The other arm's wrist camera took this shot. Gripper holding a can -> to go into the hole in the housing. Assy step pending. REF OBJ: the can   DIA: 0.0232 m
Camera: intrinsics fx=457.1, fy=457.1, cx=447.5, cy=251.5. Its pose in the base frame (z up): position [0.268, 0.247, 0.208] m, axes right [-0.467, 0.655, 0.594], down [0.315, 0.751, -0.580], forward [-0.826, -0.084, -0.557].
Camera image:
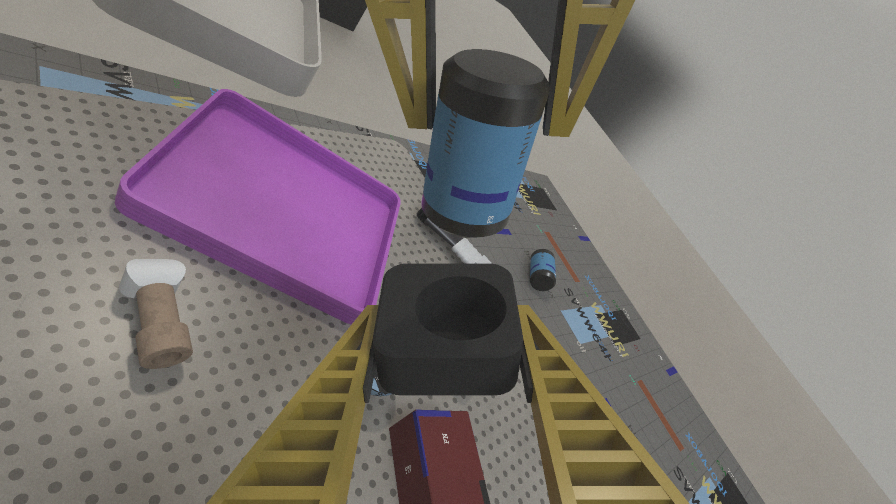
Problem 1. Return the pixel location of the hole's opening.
(460, 305)
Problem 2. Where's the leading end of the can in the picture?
(464, 214)
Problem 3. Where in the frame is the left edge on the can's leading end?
(428, 208)
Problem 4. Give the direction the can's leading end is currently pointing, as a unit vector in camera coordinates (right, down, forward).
[-0.16, 0.74, 0.65]
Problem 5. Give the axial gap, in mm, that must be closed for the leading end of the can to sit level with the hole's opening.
29.5 mm
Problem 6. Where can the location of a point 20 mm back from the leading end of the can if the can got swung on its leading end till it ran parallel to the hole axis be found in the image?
(465, 143)
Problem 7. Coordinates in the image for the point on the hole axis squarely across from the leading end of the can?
(462, 222)
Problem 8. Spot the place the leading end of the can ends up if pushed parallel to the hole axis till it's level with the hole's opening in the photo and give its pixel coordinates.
(462, 297)
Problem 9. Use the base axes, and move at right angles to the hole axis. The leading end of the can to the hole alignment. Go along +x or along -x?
+x
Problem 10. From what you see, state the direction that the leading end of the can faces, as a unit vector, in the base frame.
[-0.23, 0.39, -0.89]
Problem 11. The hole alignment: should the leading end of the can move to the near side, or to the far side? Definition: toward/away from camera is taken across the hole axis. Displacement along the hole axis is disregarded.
Near side
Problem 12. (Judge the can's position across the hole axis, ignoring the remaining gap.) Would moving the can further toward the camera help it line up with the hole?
Yes
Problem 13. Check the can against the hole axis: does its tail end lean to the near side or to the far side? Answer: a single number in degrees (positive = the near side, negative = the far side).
+3.8
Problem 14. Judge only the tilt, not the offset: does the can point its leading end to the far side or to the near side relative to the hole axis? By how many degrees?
3.8° to the far side
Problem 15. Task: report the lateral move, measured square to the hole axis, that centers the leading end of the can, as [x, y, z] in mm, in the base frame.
[3.4, 1.6, 0.0]
